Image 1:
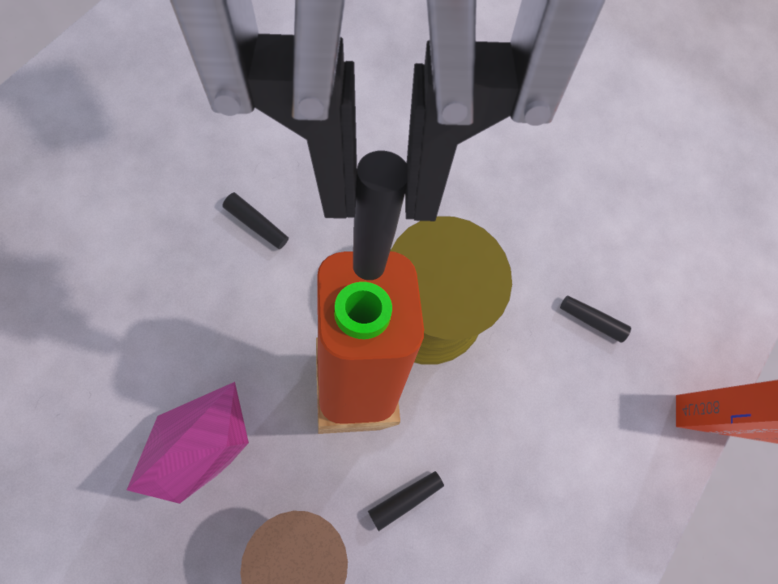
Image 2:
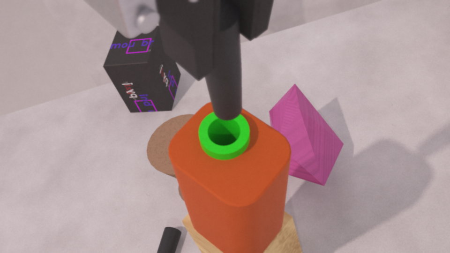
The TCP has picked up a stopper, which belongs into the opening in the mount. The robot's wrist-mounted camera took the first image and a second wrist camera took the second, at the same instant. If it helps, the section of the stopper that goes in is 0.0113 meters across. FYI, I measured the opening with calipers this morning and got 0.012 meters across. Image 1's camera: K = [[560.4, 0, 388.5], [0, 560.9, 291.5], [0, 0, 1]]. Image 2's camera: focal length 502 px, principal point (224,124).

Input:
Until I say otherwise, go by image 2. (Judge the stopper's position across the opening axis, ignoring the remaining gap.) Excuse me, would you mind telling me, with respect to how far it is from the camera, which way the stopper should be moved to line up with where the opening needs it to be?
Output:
Farther from the camera

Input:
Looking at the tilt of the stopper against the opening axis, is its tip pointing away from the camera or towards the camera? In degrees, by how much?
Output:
towards, 1 deg

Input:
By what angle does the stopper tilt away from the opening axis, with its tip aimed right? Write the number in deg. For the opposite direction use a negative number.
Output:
+1
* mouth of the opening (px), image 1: (363,306)
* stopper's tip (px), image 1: (368,266)
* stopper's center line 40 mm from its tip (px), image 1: (382,180)
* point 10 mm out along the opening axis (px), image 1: (365,291)
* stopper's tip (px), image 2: (227,108)
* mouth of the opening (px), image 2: (223,131)
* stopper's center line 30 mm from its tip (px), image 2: (219,48)
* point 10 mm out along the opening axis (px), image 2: (222,117)
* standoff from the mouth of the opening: 19.6 mm
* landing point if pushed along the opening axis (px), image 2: (230,137)
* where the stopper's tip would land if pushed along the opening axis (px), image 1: (364,297)

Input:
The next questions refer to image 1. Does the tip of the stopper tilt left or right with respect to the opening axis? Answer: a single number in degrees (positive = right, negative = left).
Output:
0
